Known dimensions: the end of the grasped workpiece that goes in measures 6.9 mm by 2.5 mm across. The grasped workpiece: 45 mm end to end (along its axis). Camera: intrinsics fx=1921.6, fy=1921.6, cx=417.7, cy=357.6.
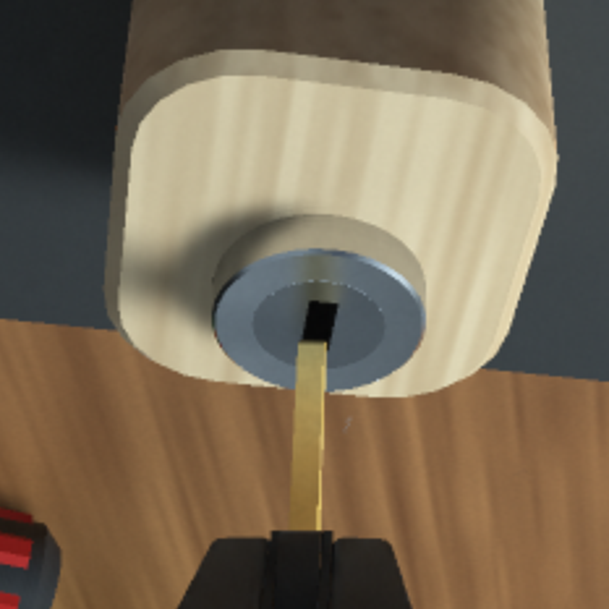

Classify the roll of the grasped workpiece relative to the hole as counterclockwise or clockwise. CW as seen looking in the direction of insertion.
counterclockwise

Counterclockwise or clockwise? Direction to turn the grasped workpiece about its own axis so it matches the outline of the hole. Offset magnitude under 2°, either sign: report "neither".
clockwise

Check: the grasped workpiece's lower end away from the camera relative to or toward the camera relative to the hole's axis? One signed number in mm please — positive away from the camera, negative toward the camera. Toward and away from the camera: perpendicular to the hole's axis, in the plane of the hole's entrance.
2.8

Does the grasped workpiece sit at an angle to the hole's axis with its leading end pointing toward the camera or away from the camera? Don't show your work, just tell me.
away

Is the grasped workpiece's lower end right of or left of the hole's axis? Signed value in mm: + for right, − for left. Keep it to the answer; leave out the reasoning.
-0.5
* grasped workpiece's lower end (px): (312, 346)
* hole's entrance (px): (319, 326)
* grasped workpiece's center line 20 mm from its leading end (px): (306, 504)
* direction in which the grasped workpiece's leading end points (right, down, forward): [-0.01, -0.72, 0.69]
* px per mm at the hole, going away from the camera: 6.8
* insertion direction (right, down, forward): [-0.02, -0.76, 0.65]

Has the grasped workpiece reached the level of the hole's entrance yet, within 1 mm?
yes
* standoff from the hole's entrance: 0.2 mm
